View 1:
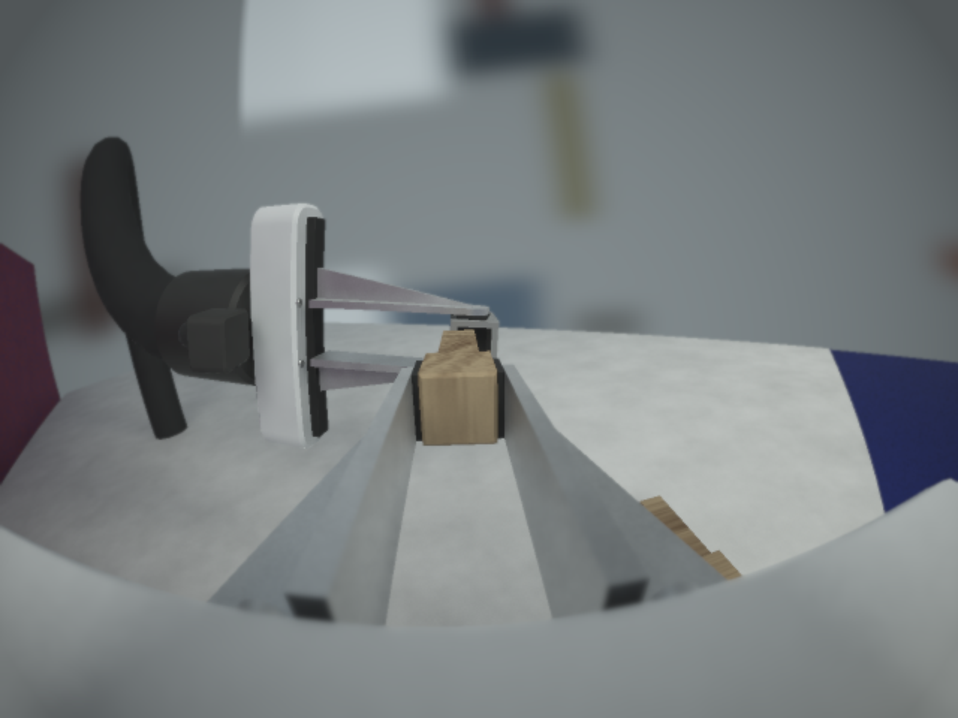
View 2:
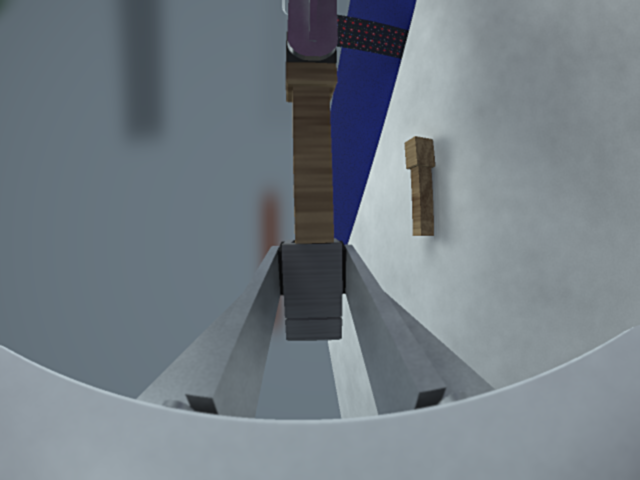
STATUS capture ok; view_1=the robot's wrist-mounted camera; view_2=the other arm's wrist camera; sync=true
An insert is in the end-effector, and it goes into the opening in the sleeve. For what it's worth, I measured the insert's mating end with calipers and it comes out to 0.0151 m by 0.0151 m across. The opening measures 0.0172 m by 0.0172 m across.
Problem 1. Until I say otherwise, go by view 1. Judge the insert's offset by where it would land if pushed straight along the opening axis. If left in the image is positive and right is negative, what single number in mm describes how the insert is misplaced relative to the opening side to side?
+7 mm
